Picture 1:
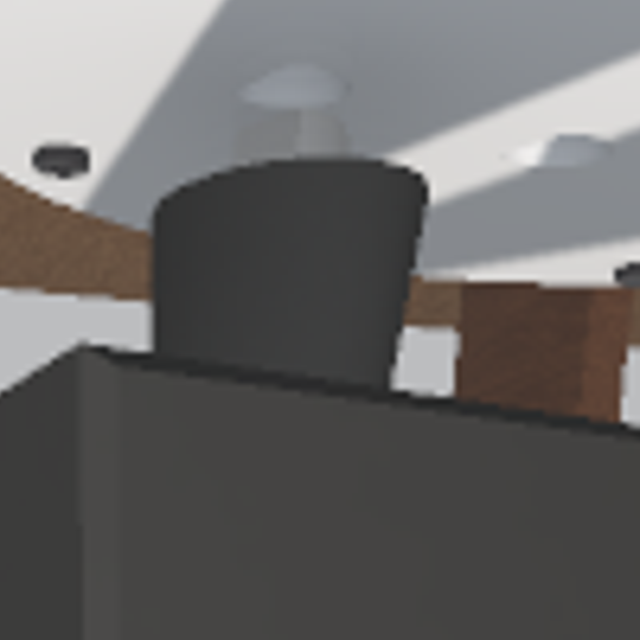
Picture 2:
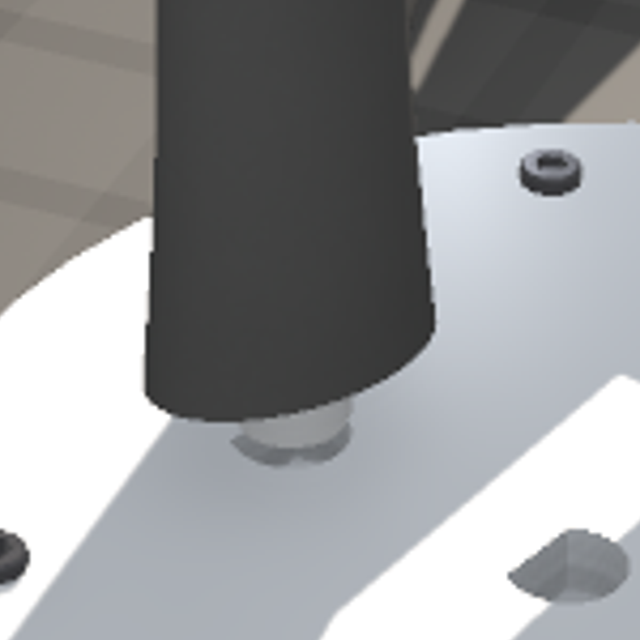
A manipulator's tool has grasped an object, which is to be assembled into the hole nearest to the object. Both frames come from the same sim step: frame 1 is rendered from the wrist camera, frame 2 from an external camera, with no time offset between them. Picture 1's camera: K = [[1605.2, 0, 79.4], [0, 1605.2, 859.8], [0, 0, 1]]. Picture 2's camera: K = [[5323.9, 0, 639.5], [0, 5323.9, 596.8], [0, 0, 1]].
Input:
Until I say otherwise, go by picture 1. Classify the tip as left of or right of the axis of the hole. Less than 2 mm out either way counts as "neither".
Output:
neither
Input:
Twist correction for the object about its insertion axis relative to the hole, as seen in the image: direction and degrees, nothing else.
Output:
counterclockwise 10°
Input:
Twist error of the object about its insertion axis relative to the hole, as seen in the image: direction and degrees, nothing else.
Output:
clockwise 10°
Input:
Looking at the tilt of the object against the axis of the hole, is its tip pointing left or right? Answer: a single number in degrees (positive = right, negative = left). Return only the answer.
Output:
2
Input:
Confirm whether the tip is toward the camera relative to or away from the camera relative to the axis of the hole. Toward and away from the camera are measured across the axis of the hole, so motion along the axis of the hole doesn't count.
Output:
Away
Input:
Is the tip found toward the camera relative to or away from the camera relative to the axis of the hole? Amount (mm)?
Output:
Away, 1.6 mm
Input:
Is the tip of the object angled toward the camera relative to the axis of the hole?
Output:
No
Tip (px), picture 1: (292, 127)
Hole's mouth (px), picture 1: (290, 87)
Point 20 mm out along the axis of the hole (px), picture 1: (269, 383)
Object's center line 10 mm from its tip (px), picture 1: (277, 270)
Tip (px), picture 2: (292, 420)
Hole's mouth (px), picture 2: (290, 431)
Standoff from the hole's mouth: 2.2 mm
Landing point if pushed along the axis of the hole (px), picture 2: (292, 445)
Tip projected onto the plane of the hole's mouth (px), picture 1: (294, 95)
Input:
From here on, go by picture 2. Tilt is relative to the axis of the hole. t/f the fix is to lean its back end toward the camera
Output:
true
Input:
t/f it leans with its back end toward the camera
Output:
false
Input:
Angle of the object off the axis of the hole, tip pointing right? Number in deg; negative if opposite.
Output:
1
